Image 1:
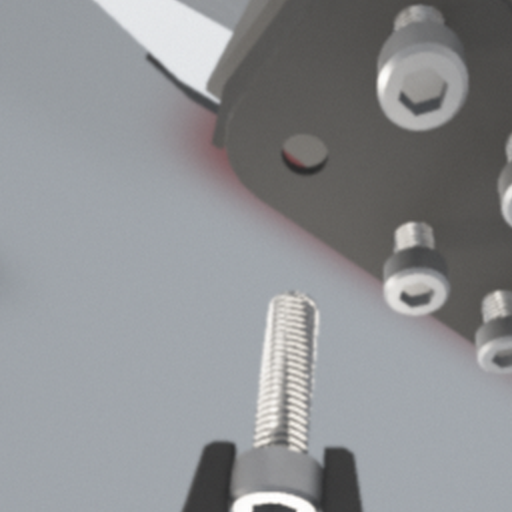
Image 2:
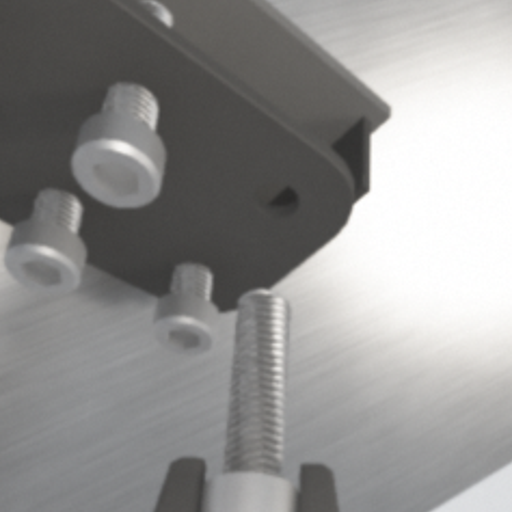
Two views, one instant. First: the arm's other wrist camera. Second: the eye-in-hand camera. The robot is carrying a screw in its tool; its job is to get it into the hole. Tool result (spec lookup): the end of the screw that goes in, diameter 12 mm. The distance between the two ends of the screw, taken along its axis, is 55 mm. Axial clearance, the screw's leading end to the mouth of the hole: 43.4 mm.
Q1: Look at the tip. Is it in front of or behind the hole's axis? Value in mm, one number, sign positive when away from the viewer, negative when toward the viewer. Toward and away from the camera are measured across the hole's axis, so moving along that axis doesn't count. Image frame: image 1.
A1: 11
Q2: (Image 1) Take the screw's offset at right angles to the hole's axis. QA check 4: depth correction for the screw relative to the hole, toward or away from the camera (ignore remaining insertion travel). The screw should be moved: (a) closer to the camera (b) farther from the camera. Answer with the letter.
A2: a
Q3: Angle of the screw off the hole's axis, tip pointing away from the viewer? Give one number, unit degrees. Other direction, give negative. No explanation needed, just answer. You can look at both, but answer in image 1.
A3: 0
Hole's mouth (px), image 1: (304, 155)
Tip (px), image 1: (294, 307)
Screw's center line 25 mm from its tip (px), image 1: (286, 390)
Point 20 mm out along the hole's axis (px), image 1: (300, 205)
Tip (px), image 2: (264, 305)
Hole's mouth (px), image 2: (275, 200)
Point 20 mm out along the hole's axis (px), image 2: (271, 258)
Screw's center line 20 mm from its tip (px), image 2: (258, 381)
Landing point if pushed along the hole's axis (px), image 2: (276, 166)
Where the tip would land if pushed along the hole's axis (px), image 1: (304, 191)
